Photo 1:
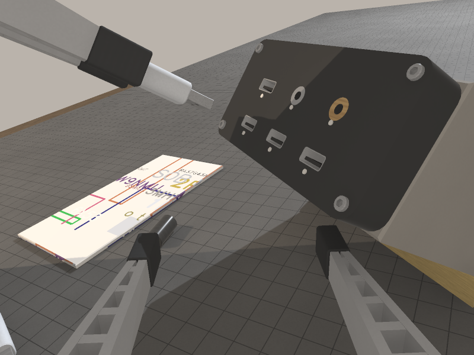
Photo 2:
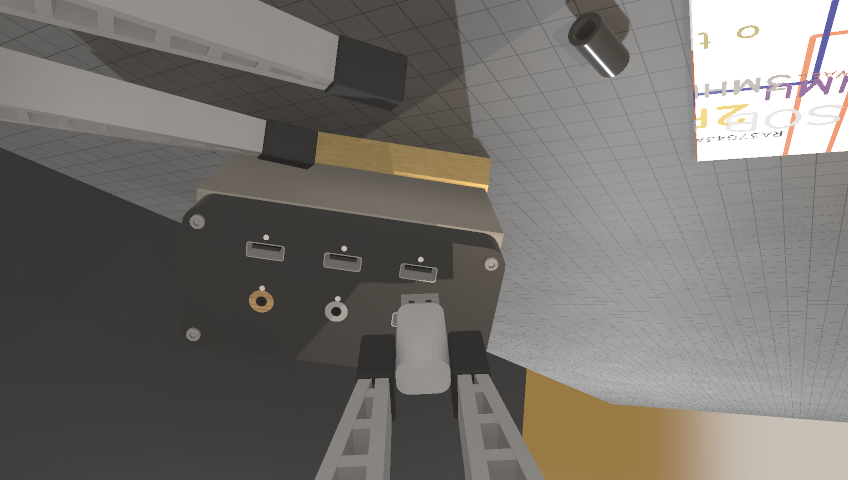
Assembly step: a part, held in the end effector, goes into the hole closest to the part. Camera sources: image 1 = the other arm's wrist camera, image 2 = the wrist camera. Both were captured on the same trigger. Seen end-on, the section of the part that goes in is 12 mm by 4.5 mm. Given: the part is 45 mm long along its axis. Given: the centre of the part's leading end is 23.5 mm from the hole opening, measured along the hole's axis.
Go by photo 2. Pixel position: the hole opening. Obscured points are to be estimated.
(418, 272)
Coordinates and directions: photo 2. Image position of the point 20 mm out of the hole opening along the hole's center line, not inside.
(419, 297)
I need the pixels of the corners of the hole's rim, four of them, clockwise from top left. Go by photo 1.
(245, 115), (257, 121), (252, 131), (241, 124)
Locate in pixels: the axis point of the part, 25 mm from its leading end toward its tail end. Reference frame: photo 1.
(157, 81)
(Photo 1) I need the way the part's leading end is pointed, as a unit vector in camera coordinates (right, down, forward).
[0.81, 0.31, 0.50]
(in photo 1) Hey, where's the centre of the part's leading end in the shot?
(207, 105)
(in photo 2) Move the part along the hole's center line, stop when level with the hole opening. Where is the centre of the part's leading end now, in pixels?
(418, 270)
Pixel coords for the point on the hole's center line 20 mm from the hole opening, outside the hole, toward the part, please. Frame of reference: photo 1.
(214, 106)
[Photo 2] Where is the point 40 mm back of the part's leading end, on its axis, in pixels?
(422, 367)
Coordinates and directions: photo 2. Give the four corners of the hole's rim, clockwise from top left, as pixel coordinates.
(401, 263), (436, 268), (434, 281), (399, 277)
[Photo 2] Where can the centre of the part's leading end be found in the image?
(419, 299)
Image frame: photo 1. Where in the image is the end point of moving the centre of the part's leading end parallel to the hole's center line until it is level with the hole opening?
(248, 124)
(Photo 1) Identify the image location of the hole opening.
(248, 123)
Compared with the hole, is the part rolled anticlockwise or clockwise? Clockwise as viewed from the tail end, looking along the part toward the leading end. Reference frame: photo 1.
anticlockwise
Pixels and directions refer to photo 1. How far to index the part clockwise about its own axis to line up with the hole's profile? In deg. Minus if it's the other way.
11
